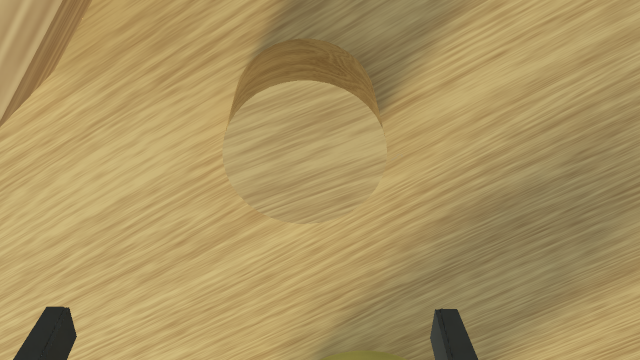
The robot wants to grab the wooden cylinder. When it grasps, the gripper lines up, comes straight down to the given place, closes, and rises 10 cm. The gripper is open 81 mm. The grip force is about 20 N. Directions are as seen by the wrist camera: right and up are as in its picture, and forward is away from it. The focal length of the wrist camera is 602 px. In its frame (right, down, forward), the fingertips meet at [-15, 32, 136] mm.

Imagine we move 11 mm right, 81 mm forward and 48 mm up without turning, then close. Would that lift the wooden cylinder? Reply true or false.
true

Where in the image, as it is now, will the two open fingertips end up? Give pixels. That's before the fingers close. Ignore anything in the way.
[195, 133] and [420, 136]

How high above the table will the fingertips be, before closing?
15 mm

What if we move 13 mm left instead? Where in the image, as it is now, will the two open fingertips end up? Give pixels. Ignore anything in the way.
[16, 321] and [376, 323]
